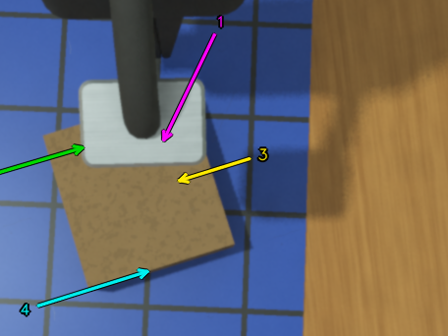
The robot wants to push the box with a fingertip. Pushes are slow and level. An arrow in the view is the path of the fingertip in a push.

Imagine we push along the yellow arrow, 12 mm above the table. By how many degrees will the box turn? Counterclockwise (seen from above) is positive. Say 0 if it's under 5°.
0
